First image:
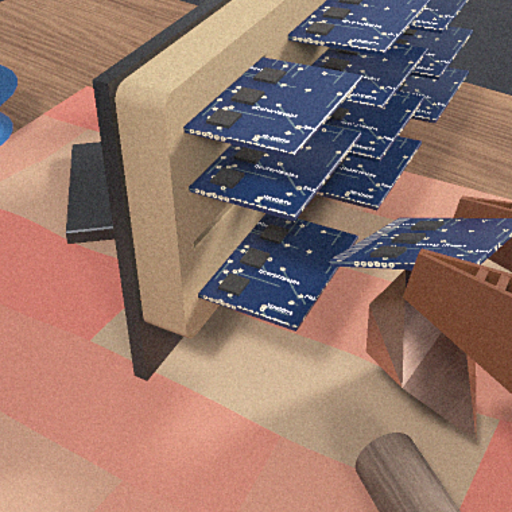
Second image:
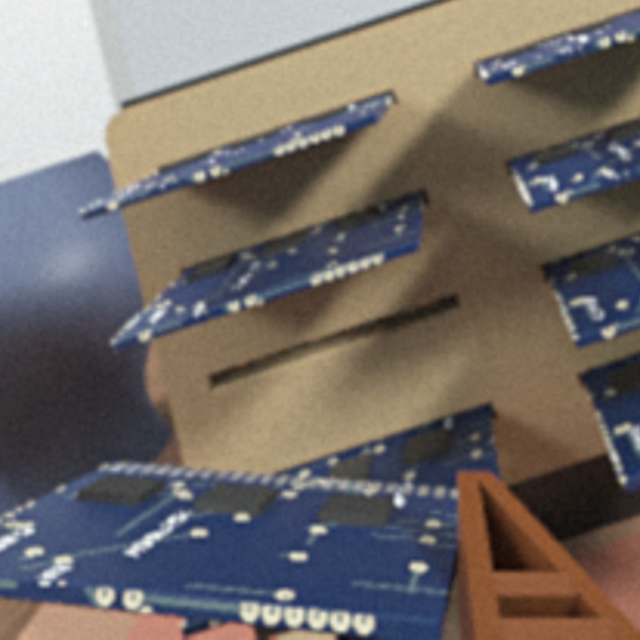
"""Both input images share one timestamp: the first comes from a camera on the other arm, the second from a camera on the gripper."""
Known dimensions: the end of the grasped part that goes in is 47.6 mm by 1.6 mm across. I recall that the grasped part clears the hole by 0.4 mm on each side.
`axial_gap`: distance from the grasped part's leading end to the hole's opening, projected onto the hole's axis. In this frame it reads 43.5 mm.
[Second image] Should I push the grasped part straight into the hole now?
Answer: No. Tilt the grasped part's tail end 10.2 degrees to the right and 13.4 degrees away from the viewer, pivoting on its leading end. Twist it 18.4 degrees anticlockwise, as seen from its tail end. Then push it straight in.
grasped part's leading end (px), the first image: [366, 239]
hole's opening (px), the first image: [234, 202]
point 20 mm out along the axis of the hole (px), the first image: [292, 218]
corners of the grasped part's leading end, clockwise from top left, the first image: [329, 259], [398, 217], [399, 222], [330, 265]
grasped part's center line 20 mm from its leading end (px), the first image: [434, 241]
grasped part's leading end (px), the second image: [285, 482]
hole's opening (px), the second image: [334, 342]
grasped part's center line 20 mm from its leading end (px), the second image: [231, 533]
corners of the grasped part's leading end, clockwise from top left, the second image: [116, 461], [466, 489], [466, 505], [114, 476]
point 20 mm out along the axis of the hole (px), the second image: [316, 394]
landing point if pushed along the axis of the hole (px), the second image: [334, 342]
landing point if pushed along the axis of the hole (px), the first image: [233, 202]
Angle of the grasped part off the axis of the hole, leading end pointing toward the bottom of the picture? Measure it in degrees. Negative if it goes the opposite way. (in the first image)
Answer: 13.0
